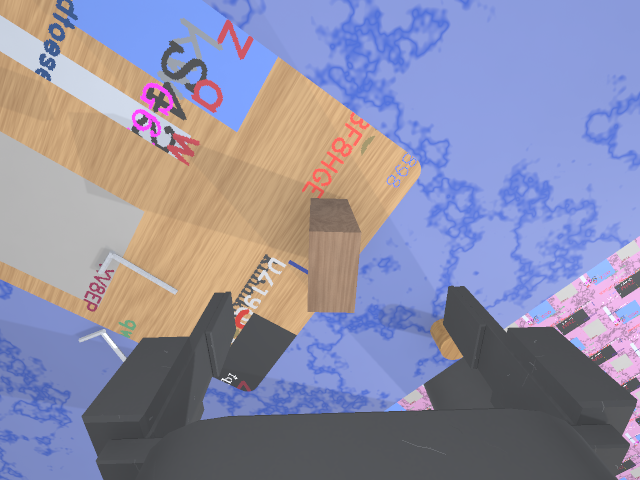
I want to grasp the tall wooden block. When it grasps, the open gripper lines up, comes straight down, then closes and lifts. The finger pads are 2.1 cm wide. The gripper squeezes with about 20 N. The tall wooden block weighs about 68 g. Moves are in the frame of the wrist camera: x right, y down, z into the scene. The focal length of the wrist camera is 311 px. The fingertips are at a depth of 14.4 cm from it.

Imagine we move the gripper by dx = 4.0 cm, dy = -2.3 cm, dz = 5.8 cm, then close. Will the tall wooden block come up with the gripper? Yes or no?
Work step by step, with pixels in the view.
Open fingertips: [320, 255] and [470, 251]
Their height above the table: 5.2 cm
Way in: a finger hits the tall wooden block at [318, 288].
Answer: No
